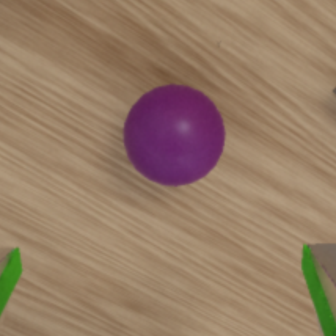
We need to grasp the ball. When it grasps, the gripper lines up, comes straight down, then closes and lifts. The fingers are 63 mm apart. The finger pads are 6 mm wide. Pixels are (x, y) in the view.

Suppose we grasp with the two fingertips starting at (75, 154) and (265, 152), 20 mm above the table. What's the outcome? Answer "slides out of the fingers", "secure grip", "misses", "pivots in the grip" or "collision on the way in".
secure grip
